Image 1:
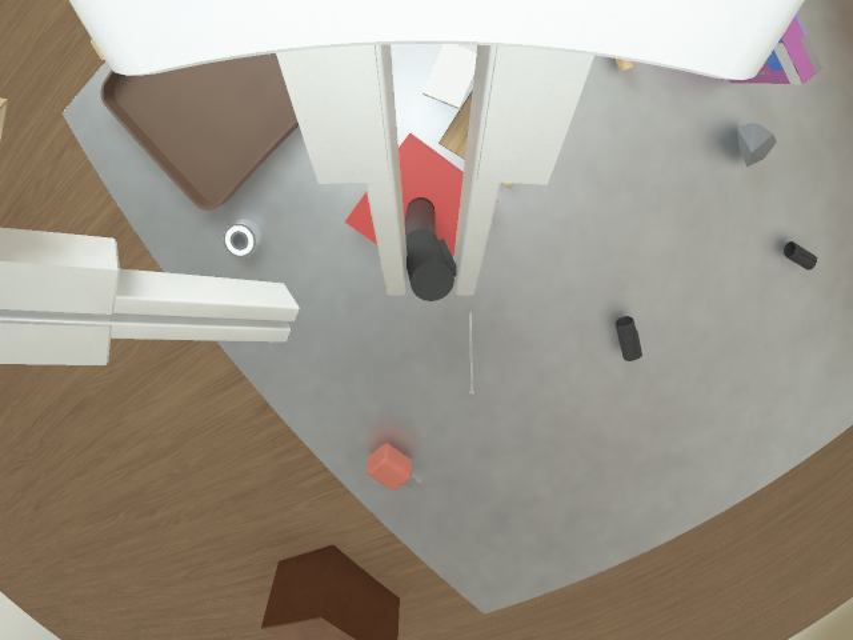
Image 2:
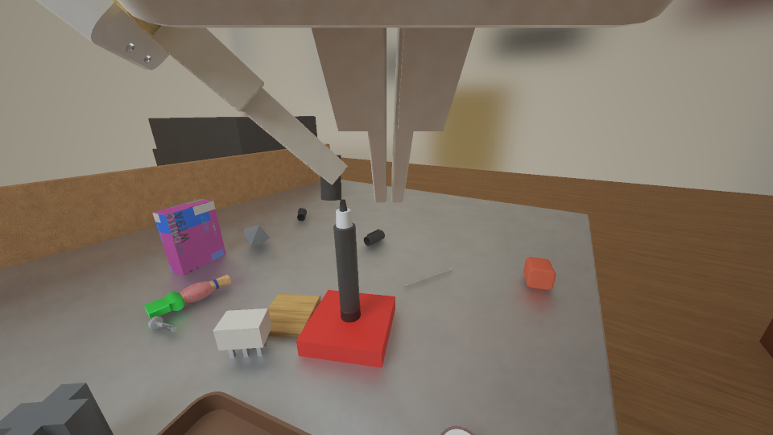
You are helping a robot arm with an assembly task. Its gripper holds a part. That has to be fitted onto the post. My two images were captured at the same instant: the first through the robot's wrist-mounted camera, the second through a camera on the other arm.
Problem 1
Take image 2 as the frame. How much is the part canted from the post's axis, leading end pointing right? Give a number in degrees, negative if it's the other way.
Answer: -3
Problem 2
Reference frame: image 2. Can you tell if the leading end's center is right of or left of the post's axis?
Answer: Left
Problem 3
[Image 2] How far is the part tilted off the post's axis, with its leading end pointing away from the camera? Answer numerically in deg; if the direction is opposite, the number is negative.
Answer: -9
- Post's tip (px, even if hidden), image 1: (417, 264)
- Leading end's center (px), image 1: (420, 246)
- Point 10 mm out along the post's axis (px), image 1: (417, 272)
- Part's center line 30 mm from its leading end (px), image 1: (430, 275)
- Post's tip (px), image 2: (342, 199)
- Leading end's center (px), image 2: (331, 199)
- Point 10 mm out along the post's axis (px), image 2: (341, 188)
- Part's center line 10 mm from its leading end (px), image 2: (331, 187)
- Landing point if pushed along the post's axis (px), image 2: (331, 201)
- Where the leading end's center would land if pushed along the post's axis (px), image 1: (420, 245)
